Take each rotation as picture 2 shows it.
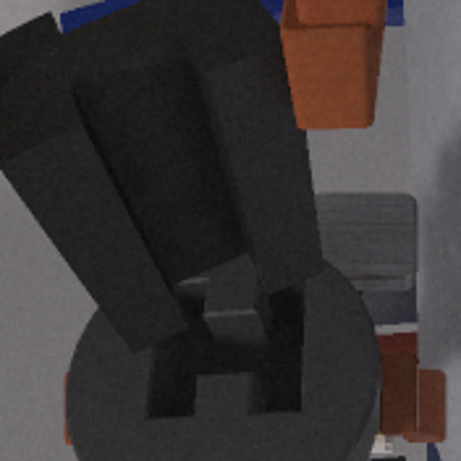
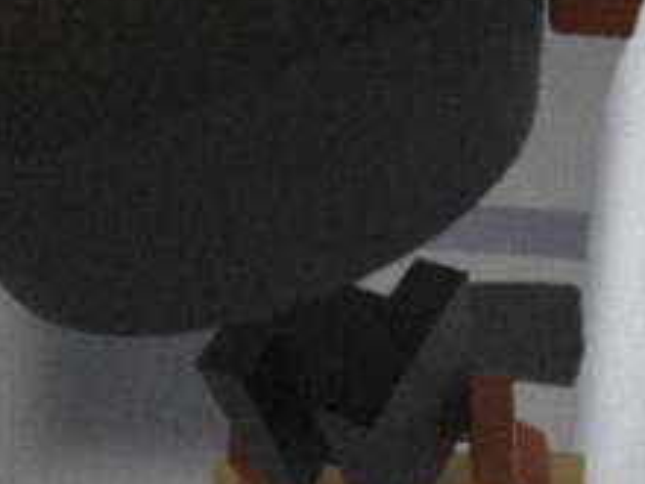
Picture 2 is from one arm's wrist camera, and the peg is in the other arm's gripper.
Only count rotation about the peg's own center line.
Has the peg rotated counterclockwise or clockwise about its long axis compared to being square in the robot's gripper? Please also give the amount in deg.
24° clockwise
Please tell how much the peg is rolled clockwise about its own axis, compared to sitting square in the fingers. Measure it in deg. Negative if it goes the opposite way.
24
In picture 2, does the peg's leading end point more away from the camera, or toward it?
Toward
